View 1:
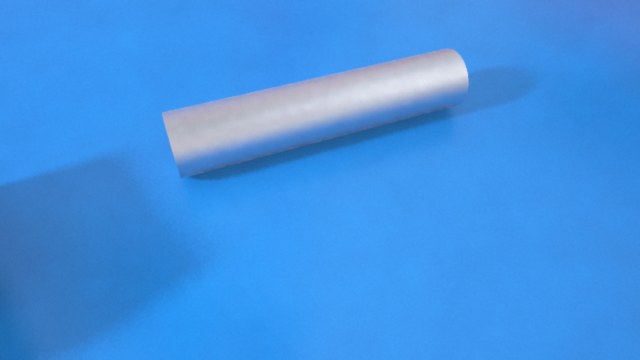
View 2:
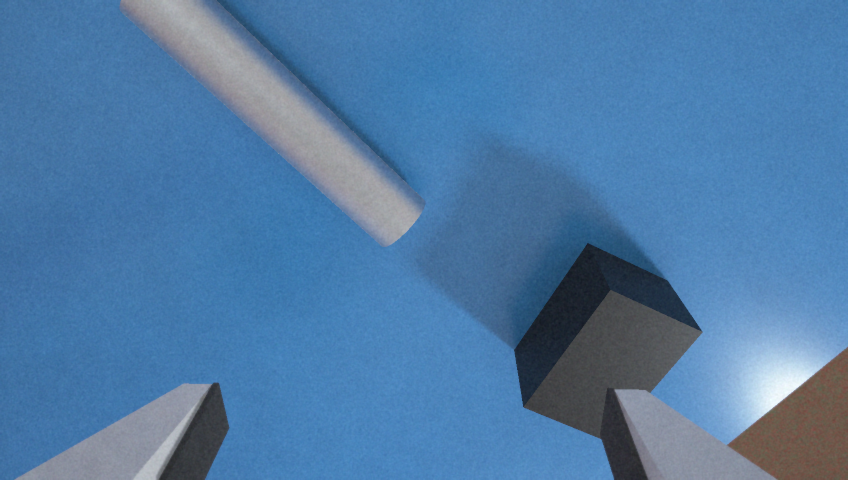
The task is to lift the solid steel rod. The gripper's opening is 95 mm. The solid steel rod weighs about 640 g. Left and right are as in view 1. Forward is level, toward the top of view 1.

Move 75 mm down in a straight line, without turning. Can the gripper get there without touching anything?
Yes.
